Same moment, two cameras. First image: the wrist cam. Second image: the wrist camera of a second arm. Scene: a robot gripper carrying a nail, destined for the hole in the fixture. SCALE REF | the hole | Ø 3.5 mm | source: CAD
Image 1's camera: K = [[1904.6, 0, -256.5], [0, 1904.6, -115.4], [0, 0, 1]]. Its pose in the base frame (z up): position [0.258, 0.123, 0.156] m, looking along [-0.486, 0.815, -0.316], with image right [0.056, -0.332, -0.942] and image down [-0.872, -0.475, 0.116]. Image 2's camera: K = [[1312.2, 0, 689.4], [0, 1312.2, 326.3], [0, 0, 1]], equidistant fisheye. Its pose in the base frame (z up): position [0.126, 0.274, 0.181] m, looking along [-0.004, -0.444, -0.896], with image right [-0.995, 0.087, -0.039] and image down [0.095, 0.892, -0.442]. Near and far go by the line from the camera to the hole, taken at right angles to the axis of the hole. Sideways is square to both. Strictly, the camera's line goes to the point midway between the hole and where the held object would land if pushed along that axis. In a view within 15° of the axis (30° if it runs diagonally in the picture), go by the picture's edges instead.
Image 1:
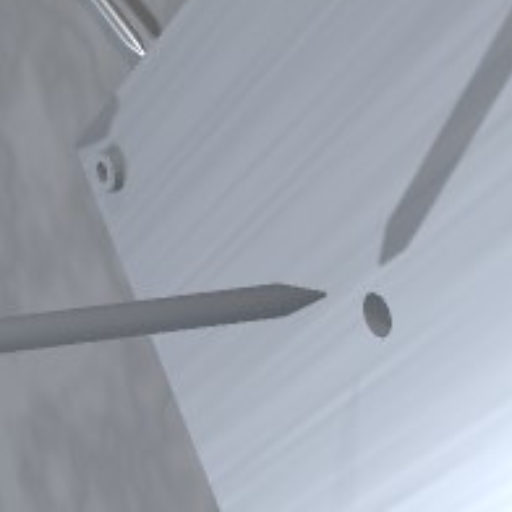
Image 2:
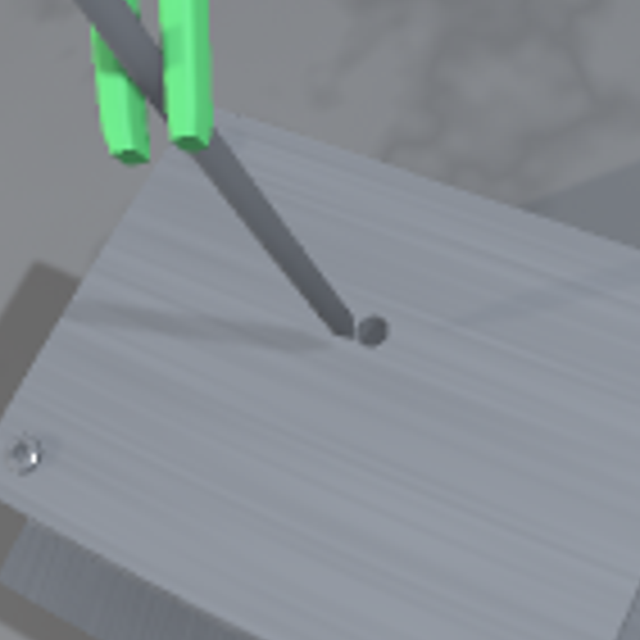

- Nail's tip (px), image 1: [325, 294]
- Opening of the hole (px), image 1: [377, 315]
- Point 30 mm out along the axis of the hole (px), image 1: [39, 390]
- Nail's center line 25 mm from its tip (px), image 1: [32, 331]
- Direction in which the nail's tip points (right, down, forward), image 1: [0.97, -0.06, 0.24]
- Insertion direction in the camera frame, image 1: [0.94, -0.12, 0.32]
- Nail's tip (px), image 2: [352, 337]
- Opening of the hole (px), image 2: [372, 331]
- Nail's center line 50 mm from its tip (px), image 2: [152, 73]
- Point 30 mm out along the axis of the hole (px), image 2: [283, 172]
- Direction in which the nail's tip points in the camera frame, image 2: [0.04, 0.36, 0.93]
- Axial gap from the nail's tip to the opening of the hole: 3.5 mm
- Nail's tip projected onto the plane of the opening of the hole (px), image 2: [362, 352]
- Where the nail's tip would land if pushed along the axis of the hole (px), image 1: [362, 286]
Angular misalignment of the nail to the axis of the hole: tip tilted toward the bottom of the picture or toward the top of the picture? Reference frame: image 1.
Down
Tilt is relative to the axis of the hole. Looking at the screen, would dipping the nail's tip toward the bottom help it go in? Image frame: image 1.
No
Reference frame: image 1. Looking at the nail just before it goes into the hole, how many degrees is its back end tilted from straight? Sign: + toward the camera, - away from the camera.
-3.2°
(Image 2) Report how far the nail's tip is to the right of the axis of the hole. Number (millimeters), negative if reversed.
-2.0
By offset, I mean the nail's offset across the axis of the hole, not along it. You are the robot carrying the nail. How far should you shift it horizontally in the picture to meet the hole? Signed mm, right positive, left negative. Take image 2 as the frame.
+2.0 mm
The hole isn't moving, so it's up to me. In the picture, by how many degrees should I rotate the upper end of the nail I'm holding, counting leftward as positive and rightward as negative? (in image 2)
-3.1°
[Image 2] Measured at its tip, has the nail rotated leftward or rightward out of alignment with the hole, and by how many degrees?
Rightward, 3.1°
